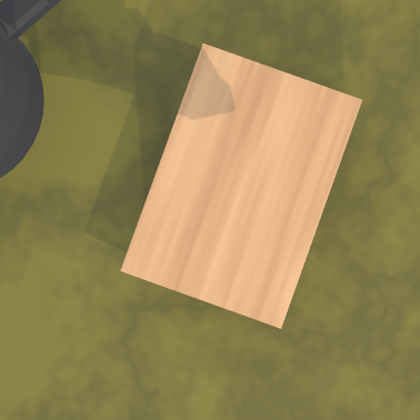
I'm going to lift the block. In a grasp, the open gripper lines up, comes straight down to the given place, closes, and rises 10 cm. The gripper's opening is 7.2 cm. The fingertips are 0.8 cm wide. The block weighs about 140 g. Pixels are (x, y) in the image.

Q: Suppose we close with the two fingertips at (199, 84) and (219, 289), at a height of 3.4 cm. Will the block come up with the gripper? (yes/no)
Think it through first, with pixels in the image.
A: Way in: a finger hits the block at (207, 66).
Answer: no
